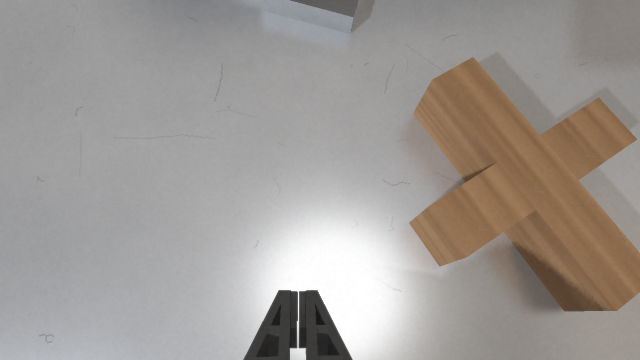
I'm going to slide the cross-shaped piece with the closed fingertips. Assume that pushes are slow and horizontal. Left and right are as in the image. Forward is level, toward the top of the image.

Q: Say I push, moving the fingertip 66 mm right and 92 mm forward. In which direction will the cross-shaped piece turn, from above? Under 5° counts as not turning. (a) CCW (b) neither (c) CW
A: c

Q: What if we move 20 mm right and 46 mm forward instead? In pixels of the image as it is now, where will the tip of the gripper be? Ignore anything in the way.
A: (353, 175)

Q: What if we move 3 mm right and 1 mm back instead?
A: (305, 304)

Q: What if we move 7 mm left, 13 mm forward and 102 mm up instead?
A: (235, 148)

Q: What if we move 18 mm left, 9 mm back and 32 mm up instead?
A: (227, 335)
